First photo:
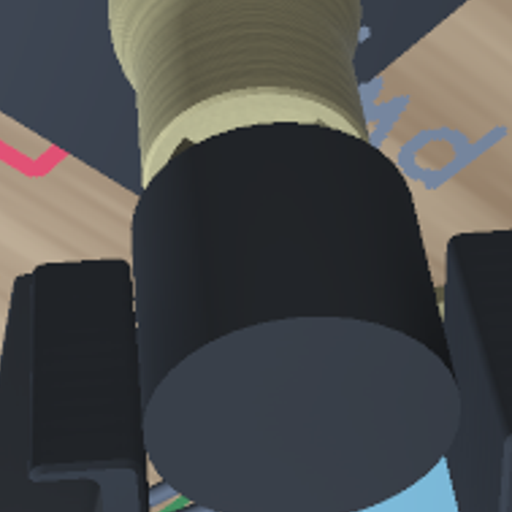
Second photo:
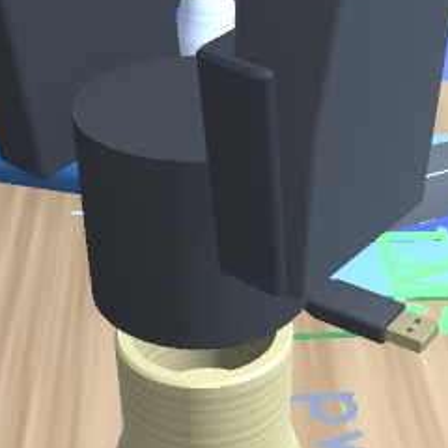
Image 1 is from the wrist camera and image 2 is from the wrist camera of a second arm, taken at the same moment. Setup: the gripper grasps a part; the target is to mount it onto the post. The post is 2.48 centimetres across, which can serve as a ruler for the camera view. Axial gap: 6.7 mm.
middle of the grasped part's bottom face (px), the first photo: (272, 226)
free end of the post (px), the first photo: (258, 178)
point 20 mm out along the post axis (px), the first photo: (278, 317)
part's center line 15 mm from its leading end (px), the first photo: (288, 334)
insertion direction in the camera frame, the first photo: [-0.04, -0.63, 0.77]
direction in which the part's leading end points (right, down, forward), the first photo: [-0.04, -0.63, 0.77]
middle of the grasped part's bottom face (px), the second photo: (202, 283)
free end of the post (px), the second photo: (203, 327)
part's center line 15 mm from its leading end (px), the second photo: (199, 186)
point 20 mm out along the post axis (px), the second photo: (199, 201)
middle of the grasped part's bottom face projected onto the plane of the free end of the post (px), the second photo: (203, 323)
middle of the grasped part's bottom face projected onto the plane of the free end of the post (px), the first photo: (265, 183)
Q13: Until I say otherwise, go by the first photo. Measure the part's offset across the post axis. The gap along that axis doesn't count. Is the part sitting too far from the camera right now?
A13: Yes
